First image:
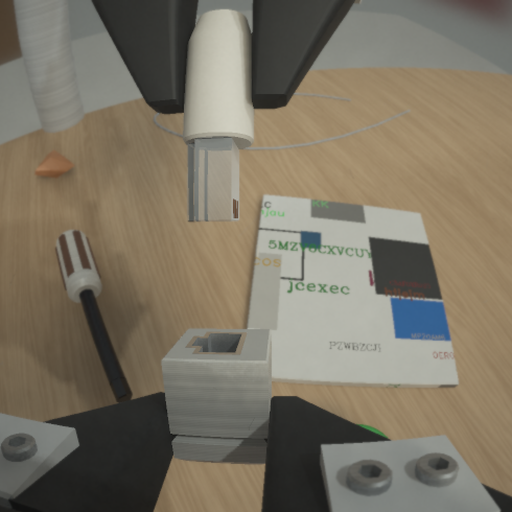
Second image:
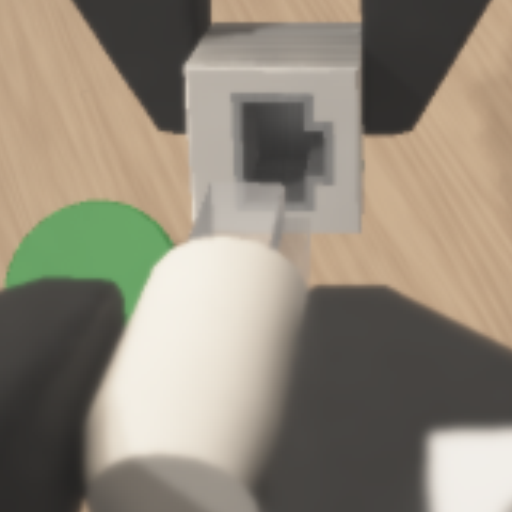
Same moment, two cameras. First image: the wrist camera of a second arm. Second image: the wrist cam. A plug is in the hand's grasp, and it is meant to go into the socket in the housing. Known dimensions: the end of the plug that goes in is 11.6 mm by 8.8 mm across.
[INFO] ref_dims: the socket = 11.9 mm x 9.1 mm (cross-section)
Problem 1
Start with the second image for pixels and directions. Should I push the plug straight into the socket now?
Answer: Yes. It's lined up and straight, so push it straight in.
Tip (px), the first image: (218, 221)
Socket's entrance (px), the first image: (221, 342)
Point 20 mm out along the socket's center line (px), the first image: (218, 242)
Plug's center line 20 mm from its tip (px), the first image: (219, 119)
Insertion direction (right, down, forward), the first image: [0.00, 0.99, 0.16]
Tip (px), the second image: (250, 240)
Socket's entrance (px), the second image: (273, 153)
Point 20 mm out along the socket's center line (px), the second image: (254, 223)
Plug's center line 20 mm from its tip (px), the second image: (221, 347)
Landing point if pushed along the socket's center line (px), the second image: (273, 153)
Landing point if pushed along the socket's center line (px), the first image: (221, 342)
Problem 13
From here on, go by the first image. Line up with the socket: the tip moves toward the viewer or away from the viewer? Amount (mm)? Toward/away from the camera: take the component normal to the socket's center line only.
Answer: 0 mm
